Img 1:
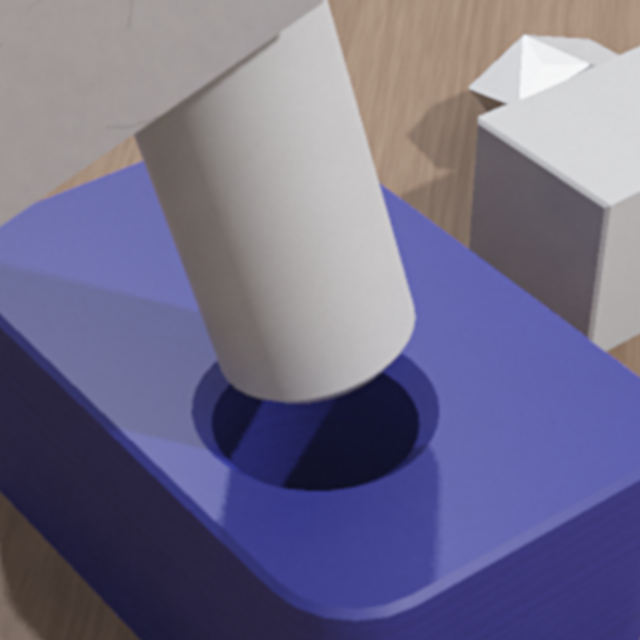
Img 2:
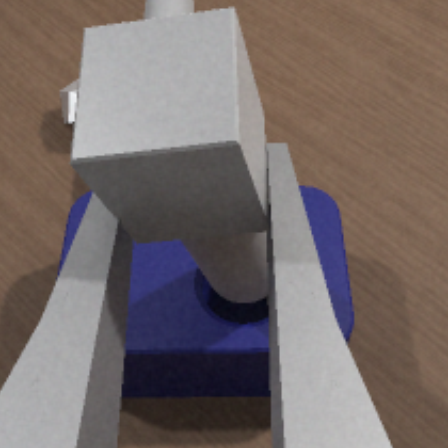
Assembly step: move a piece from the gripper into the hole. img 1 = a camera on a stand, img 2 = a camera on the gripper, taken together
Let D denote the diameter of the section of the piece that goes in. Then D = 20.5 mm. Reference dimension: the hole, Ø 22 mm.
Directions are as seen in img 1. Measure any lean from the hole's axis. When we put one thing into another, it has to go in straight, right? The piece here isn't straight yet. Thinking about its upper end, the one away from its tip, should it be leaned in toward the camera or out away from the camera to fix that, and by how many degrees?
In toward the camera, 2 degrees.

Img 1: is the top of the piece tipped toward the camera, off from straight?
no

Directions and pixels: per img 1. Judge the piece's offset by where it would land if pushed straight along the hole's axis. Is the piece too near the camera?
Yes

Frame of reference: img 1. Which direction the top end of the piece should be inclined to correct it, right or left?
It should be inclined to the right.
